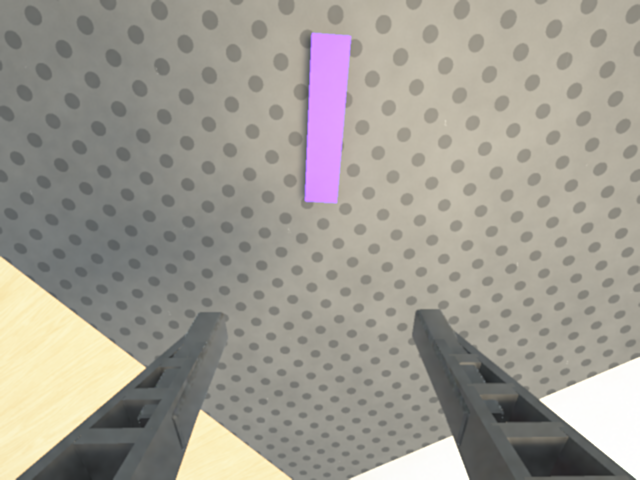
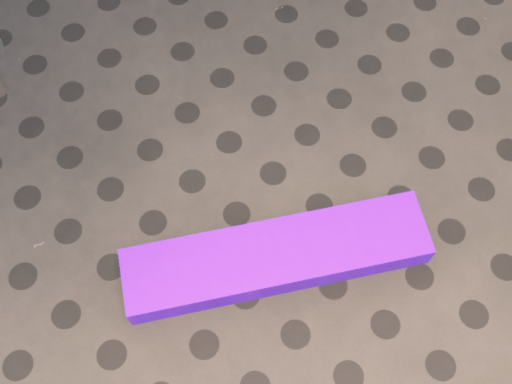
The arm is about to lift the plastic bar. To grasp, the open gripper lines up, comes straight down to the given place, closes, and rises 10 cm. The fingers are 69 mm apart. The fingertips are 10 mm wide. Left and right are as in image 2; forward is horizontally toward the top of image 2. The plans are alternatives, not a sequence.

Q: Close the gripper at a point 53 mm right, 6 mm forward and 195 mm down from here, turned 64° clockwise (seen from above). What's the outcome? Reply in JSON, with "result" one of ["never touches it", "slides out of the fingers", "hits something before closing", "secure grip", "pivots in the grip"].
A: {"result": "hits something before closing"}

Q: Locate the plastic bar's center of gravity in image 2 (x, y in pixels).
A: [276, 256]

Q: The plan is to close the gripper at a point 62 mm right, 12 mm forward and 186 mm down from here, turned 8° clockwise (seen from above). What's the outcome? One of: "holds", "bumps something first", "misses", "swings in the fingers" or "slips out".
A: misses

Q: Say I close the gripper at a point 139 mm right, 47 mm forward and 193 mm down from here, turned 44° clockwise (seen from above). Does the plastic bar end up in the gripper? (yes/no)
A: no
